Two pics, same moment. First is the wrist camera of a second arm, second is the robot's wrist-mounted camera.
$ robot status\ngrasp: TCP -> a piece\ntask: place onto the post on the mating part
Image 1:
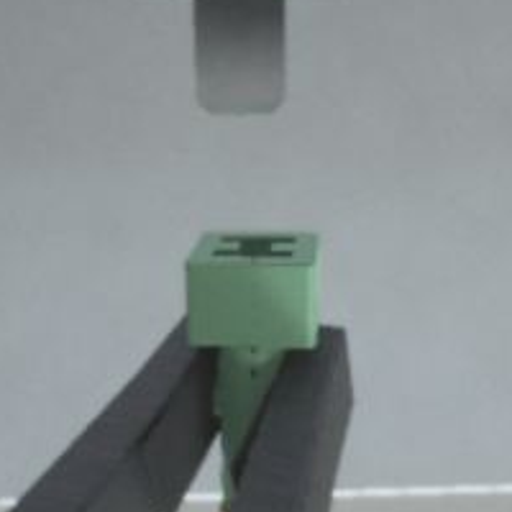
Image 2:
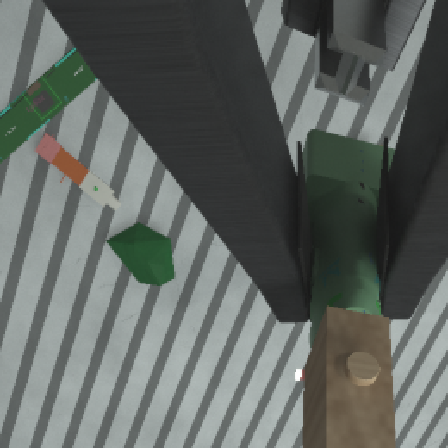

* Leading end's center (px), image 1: [255, 246]
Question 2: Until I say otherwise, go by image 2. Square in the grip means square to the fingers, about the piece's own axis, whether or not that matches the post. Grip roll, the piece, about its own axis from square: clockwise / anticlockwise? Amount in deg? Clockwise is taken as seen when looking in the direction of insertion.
17° clockwise
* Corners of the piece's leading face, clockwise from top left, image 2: [308, 126], [403, 150], [371, 229], [288, 211]
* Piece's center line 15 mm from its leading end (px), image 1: [256, 331]
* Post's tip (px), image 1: [242, 111]
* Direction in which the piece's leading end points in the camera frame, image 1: [-0.02, -0.96, -0.30]
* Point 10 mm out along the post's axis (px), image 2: [350, 104]
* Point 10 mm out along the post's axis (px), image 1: [243, 177]
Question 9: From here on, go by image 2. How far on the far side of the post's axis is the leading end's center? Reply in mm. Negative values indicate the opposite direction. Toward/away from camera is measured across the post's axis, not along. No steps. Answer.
8.7
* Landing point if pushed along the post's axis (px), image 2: [342, 114]
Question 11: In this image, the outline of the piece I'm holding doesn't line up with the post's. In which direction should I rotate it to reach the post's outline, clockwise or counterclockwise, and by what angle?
Clockwise, 5°.
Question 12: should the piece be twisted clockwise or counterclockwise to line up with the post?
clockwise
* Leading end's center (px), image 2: [342, 182]
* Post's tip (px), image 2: [349, 75]
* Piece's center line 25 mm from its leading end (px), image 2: [343, 266]
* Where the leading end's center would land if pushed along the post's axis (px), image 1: [254, 104]
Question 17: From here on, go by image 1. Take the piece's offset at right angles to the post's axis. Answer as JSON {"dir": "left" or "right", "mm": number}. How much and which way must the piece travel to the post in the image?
{"dir": "left", "mm": 1.8}
